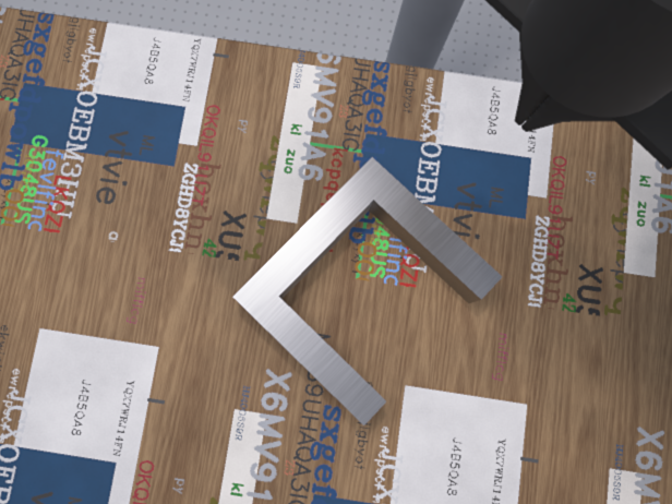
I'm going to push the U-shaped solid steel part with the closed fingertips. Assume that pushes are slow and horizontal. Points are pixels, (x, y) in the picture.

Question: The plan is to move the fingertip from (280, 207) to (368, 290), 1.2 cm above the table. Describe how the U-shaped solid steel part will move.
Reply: It slides along with almost no turn.
